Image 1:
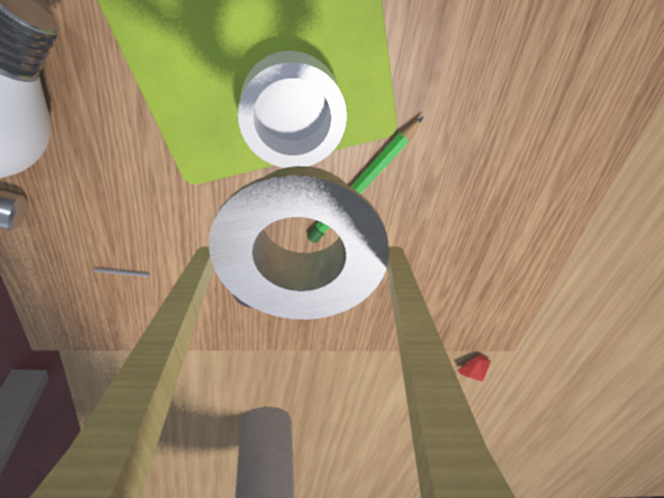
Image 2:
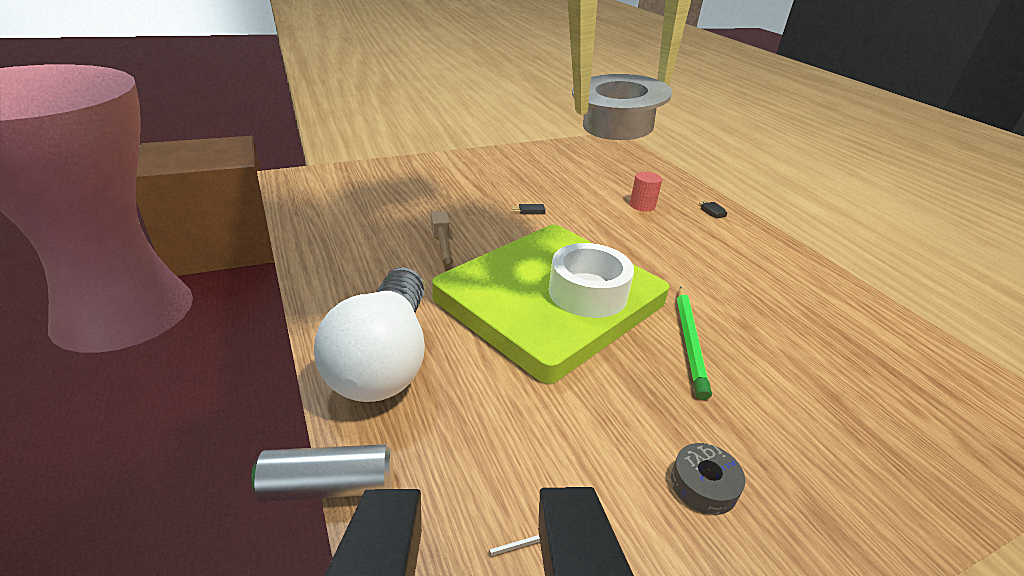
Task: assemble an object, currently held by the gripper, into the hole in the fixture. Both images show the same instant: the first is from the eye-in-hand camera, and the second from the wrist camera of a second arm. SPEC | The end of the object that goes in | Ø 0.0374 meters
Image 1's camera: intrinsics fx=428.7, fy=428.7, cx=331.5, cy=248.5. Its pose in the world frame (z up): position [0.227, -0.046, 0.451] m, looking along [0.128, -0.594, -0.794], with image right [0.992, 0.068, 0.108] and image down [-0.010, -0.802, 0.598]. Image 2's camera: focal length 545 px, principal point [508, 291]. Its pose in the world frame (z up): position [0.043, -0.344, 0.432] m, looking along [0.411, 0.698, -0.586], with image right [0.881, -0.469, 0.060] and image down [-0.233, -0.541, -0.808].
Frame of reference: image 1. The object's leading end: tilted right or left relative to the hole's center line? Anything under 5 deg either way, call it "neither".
Right

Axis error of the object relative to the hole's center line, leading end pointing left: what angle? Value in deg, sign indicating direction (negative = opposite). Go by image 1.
-6

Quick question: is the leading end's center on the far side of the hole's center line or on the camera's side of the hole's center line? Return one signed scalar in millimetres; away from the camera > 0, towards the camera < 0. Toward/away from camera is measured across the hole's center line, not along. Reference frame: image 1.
0.1
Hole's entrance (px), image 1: [292, 119]
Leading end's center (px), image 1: [303, 219]
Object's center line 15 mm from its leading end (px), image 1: [300, 247]
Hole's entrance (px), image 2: [593, 264]
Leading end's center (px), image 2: [618, 125]
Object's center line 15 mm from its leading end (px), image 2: [620, 97]
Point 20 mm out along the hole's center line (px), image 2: [598, 236]
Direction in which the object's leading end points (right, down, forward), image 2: [0.03, 0.78, 0.63]
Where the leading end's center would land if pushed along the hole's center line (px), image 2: [593, 264]
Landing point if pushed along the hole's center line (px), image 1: [293, 119]
